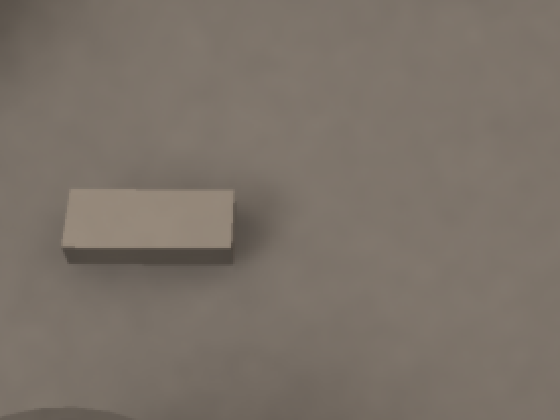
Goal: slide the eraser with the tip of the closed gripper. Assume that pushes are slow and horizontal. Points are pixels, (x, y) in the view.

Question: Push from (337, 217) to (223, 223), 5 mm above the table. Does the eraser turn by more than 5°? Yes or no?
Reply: No
